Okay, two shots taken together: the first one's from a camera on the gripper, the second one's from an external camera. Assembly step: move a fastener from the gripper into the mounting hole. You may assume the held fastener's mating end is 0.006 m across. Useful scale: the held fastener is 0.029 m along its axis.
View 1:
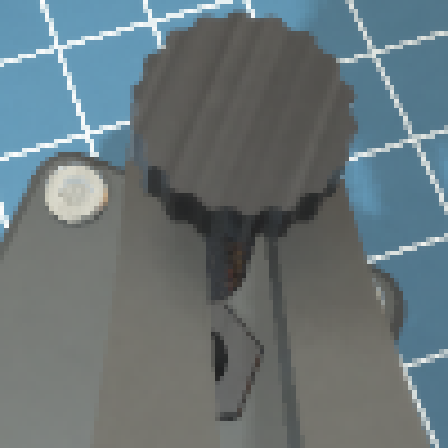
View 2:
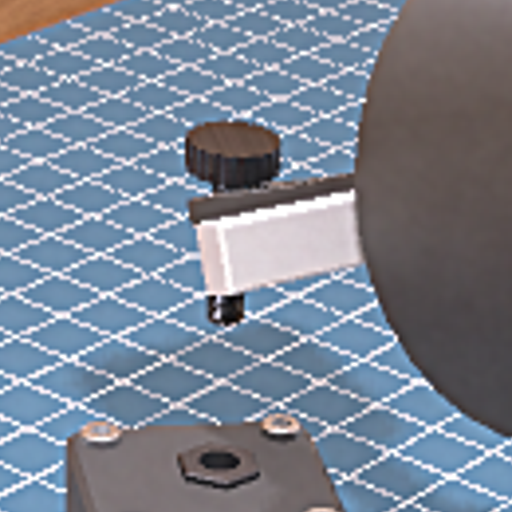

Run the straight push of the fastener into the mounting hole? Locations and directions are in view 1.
Yes. It's lined up and straight, so slide it straight in.
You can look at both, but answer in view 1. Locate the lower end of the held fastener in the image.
(210, 267)
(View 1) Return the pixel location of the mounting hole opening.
(193, 356)
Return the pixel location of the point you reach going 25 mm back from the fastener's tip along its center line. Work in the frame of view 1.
(237, 138)
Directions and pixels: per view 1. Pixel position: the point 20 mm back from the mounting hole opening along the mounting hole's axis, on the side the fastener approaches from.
(207, 288)
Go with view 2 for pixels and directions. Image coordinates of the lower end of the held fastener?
(224, 319)
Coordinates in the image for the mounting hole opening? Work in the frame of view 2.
(219, 460)
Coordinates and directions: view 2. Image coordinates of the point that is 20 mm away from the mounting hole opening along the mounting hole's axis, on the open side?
(224, 346)
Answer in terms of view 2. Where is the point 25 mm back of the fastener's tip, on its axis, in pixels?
(232, 166)
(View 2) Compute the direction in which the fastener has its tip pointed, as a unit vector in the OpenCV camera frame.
[-0.09, 0.81, 0.57]
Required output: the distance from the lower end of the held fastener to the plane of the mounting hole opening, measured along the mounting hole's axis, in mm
24.7 mm
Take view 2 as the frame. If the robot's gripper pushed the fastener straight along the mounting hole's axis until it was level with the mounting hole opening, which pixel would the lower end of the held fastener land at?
(218, 460)
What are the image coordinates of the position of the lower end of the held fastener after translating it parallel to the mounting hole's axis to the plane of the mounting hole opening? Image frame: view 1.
(192, 354)
